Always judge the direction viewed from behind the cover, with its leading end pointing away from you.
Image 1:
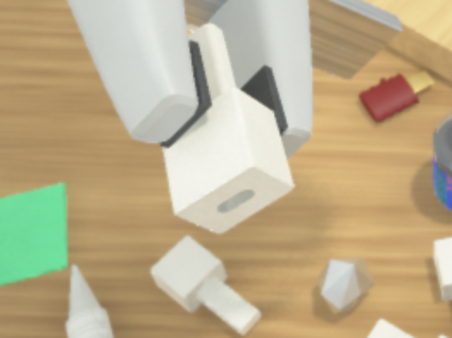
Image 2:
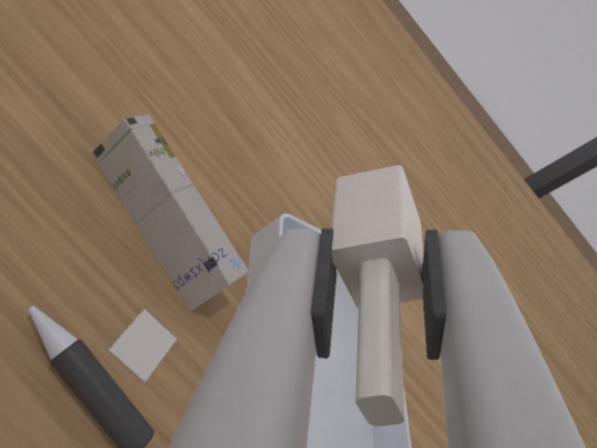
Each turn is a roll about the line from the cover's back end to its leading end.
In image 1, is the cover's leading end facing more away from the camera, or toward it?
Toward
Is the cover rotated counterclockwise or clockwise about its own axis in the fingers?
Counterclockwise
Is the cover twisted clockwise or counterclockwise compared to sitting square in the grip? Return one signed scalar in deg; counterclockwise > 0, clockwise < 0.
16
